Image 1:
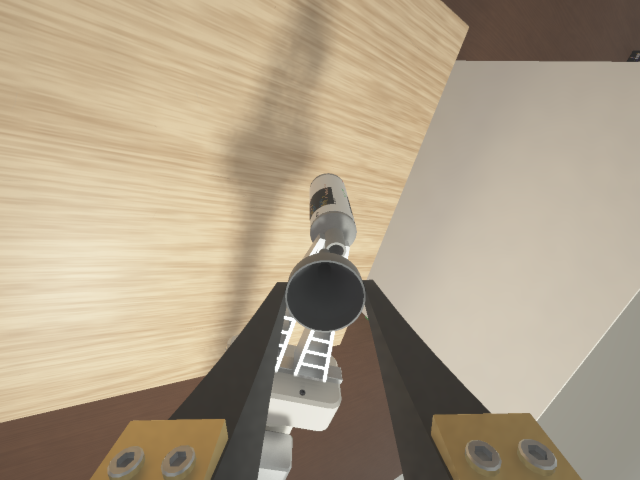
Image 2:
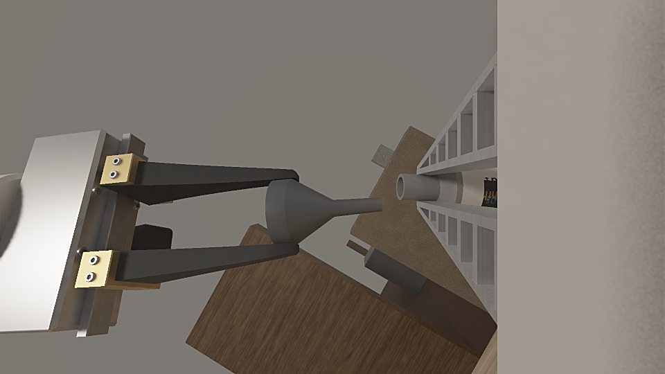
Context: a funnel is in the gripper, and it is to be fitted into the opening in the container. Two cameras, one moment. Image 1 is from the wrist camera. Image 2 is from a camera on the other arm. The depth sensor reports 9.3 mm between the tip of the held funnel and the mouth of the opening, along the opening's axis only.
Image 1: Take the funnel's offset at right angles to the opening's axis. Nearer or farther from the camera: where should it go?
farther
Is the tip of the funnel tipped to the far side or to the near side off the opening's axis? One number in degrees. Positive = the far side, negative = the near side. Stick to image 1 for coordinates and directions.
15
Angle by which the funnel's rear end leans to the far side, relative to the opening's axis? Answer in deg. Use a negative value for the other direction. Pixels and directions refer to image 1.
-15
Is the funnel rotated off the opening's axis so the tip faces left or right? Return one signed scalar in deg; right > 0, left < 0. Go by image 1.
1
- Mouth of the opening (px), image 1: (335, 251)
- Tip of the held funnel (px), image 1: (324, 253)
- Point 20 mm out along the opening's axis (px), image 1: (338, 270)
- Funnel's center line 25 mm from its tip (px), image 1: (324, 269)
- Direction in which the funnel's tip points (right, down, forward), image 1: [0.00, -0.30, 0.95]
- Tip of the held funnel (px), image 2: (381, 204)
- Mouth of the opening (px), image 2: (400, 187)
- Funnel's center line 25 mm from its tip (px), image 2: (334, 208)
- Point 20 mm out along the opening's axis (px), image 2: (362, 185)
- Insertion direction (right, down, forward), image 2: [0.99, 0.03, 0.12]
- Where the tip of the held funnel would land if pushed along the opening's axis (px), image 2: (398, 204)
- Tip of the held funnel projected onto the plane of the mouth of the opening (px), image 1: (323, 245)
